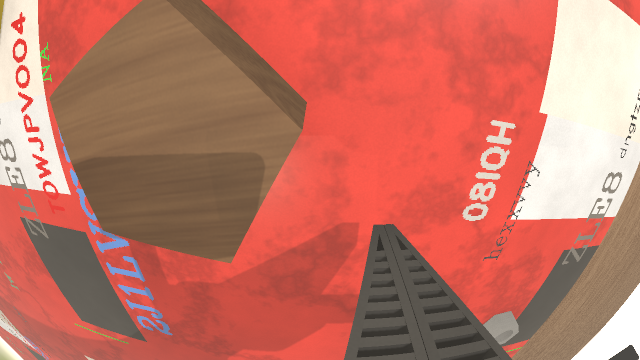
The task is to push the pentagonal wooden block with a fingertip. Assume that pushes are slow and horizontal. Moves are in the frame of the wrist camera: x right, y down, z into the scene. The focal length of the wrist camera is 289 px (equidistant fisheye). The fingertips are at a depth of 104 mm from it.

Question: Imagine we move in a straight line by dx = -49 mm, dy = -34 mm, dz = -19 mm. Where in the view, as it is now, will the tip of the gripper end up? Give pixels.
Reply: [232, 139]

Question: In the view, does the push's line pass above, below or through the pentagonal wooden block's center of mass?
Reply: Above it

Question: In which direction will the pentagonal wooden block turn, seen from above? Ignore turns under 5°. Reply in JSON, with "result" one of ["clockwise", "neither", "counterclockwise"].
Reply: {"result": "counterclockwise"}

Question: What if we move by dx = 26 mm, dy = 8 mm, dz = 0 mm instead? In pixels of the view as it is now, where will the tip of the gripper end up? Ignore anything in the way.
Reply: [444, 254]
